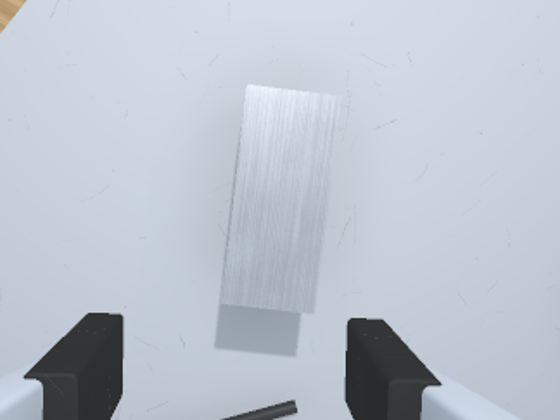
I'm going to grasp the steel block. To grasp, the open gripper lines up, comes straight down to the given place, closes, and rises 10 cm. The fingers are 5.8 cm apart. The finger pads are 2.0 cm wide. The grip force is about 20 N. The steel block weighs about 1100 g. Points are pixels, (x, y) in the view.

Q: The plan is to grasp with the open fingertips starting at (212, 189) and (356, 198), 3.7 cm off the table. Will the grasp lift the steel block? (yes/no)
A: yes
